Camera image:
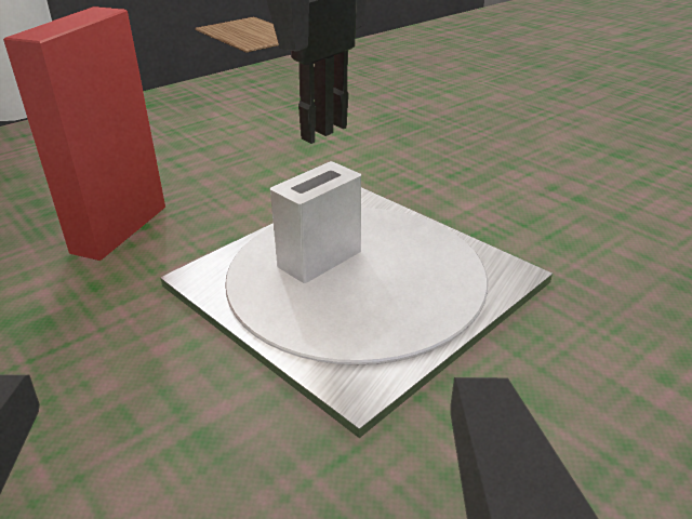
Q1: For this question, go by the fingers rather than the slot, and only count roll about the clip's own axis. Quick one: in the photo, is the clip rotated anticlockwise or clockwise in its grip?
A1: It's rotated clockwise in its grip.
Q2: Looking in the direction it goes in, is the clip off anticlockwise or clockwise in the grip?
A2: clockwise
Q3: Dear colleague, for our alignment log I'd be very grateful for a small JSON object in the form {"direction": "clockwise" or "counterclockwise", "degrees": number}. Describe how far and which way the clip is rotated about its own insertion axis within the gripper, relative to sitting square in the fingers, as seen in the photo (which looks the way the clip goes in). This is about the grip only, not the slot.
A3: {"direction": "clockwise", "degrees": 10.4}
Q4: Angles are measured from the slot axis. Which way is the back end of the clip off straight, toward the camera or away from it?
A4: Toward the camera, by 4.8°.
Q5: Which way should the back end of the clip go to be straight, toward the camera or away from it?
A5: Away from the camera, by 4.8°.
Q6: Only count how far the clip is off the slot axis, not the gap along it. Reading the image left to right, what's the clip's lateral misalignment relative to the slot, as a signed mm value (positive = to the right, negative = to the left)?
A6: +4 mm
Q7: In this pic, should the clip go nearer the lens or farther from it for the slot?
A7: Nearer
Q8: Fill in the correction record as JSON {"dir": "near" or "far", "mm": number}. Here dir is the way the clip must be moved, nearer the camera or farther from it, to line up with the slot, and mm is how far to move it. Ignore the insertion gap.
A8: {"dir": "near", "mm": 8}
